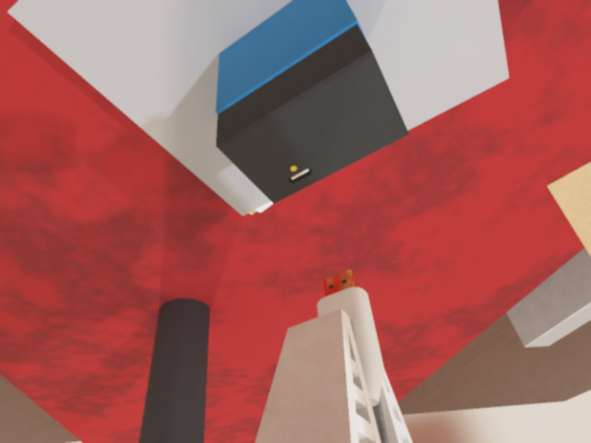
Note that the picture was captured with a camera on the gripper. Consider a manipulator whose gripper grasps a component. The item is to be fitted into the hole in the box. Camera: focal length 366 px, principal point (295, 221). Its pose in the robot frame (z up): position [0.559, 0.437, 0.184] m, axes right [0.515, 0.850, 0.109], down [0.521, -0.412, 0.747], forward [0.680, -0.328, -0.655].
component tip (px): (338, 276)
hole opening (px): (300, 176)
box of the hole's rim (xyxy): [288, 168, 312, 183]
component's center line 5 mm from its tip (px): (340, 292)
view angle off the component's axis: 52°
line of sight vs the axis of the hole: 42°
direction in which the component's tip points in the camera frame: [-0.04, -0.67, 0.74]
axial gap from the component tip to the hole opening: 42.8 mm
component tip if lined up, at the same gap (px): (319, 284)
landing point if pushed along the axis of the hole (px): (314, 167)
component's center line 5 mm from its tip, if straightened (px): (342, 293)

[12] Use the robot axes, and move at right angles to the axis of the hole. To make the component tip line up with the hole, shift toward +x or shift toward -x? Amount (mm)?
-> +x, 0.3 mm

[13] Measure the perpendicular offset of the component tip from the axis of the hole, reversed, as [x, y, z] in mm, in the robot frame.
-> [0.3, -5.7, 0.0]

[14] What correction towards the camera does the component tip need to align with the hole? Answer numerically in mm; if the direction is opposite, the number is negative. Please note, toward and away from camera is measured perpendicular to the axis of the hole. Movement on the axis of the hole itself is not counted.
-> -2.3

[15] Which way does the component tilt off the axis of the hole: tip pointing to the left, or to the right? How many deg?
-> right, 3°

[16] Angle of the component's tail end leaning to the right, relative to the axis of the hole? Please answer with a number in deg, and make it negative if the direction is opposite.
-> -3

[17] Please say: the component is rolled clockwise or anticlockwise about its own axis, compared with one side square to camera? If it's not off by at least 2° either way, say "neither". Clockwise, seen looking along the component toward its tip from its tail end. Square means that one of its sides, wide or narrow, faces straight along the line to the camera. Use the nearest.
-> anticlockwise

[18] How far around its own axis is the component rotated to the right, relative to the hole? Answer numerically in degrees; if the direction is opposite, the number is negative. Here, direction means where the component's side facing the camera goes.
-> 0

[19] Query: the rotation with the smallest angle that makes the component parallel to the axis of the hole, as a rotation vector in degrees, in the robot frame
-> [0, 8, 0]

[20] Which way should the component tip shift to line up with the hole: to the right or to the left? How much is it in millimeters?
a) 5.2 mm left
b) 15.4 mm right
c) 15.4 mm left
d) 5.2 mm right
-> a

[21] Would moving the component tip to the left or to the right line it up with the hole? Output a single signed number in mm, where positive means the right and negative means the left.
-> -5.2

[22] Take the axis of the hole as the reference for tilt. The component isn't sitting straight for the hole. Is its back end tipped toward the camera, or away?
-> Toward

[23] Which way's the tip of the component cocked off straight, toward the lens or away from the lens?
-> Away
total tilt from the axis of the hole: 8°
